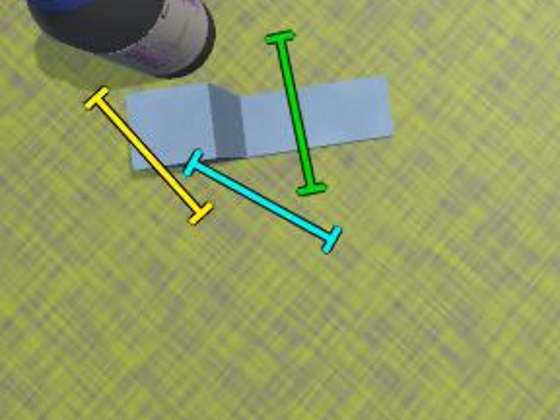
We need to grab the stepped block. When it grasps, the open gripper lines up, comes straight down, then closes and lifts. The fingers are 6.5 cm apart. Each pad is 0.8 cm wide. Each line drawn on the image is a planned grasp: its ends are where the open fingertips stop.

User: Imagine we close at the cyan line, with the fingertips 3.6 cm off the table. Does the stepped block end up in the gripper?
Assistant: No.
